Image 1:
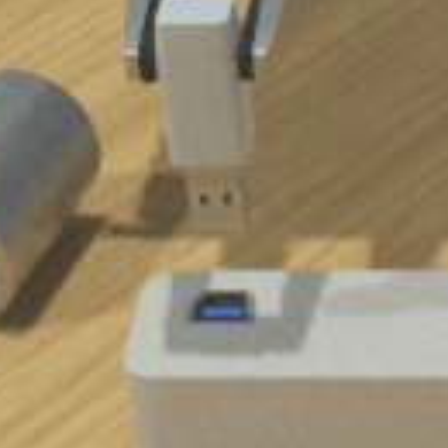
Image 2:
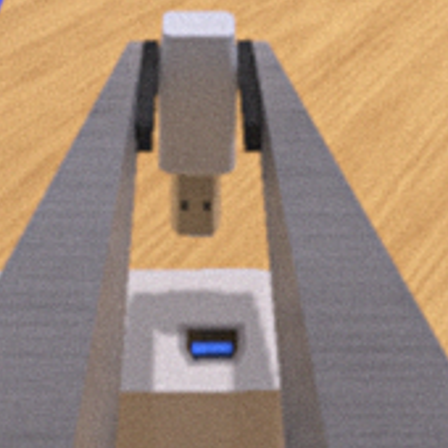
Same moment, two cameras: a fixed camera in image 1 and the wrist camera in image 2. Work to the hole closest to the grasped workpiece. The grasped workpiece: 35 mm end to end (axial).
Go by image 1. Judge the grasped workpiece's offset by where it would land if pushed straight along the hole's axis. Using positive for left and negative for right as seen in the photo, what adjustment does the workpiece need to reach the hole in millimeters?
+1.5 mm
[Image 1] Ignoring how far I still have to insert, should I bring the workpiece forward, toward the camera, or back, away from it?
I should bring it back.
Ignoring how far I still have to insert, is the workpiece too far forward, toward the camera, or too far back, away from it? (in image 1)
It's too far forward.
